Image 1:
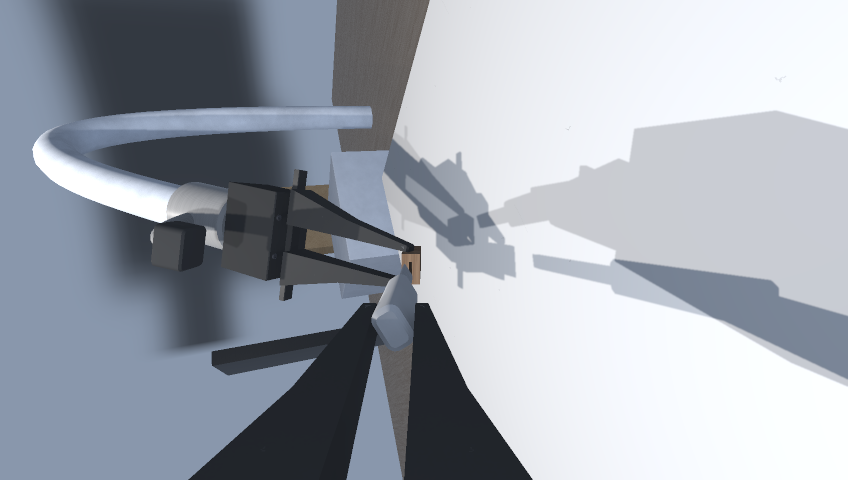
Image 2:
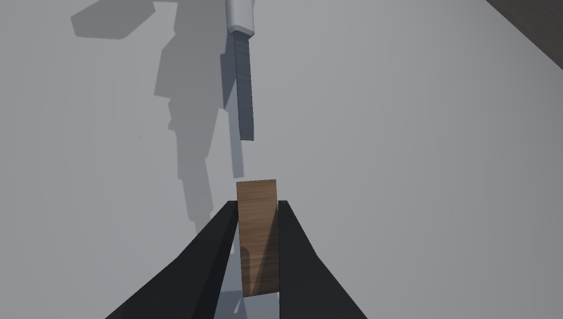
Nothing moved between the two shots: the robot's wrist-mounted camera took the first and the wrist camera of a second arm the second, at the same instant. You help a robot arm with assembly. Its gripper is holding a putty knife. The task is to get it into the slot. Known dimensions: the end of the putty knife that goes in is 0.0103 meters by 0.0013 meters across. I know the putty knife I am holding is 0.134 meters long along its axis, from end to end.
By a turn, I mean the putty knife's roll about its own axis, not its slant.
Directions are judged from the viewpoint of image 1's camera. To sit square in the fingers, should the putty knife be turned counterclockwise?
no
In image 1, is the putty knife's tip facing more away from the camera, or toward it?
away
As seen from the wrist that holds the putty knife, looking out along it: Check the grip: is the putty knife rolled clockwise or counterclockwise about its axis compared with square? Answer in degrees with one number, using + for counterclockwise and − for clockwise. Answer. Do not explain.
32
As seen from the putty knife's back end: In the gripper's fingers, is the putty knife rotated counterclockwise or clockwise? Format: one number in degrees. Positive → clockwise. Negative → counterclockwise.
-32
